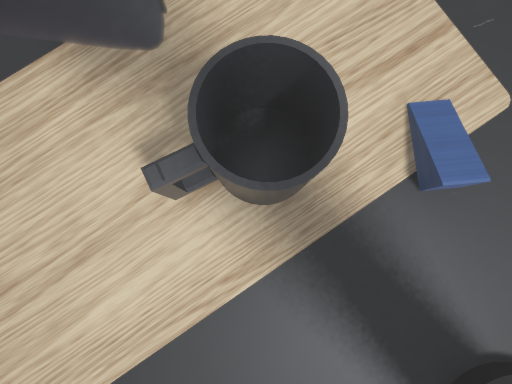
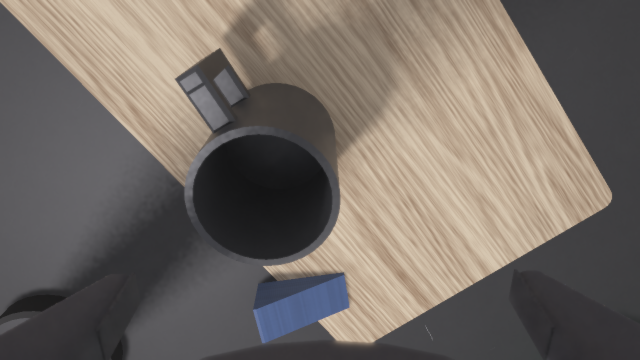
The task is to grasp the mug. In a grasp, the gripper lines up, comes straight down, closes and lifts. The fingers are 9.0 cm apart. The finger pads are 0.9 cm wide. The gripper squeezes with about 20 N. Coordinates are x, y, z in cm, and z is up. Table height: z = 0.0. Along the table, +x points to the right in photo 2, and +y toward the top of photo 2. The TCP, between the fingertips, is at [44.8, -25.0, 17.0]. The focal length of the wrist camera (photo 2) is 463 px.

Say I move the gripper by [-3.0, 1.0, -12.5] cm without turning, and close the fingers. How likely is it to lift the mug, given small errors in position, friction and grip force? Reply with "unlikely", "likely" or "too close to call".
likely

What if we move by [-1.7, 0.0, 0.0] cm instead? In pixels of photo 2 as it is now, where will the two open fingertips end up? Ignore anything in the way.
[66, 287] and [438, 284]
